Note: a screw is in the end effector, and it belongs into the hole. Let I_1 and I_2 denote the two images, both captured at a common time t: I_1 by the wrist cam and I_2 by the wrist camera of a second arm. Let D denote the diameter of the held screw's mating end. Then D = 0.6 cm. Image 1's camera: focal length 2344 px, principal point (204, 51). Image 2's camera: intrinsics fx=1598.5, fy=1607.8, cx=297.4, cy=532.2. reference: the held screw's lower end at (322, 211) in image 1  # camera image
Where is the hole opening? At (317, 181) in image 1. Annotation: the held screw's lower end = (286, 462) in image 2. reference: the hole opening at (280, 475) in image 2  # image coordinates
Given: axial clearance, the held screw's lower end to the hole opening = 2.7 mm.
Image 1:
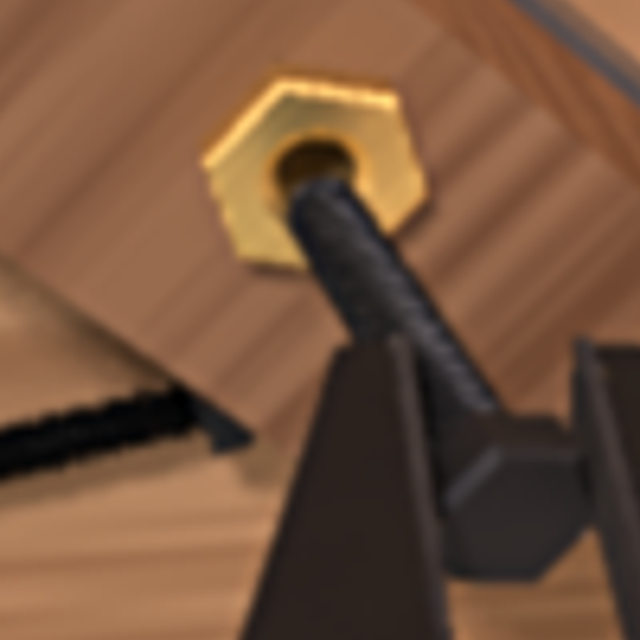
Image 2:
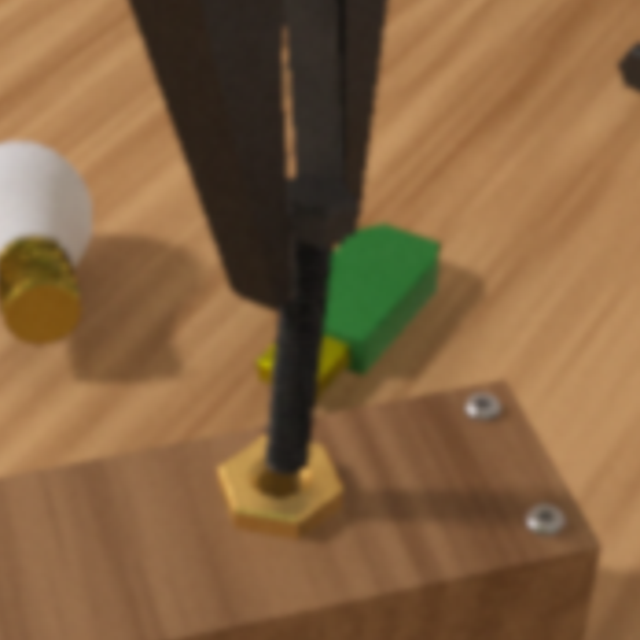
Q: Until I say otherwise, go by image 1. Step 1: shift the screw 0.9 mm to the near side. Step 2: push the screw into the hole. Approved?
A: No. Swing the screw's rear end 9° left and 3° to the near side, pivoting on its leading end. Then make that move, and push it straight in.
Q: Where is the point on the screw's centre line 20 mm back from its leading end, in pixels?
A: (416, 359)
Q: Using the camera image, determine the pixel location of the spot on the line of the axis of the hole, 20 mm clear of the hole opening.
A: (358, 327)
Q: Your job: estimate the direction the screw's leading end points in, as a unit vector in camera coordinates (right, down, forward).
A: [-0.25, -0.41, 0.88]
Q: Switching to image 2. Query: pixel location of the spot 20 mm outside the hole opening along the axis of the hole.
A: (278, 354)
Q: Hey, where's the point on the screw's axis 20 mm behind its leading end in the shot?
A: (300, 326)
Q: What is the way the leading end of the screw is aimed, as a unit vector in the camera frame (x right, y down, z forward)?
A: [-0.09, 0.79, 0.61]
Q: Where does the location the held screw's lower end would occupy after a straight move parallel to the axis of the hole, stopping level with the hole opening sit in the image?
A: (286, 478)
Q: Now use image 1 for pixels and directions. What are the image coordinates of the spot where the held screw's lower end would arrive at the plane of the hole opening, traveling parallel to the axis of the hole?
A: (317, 193)
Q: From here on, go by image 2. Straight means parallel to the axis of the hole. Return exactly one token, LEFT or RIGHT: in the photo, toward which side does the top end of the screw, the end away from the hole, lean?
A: RIGHT
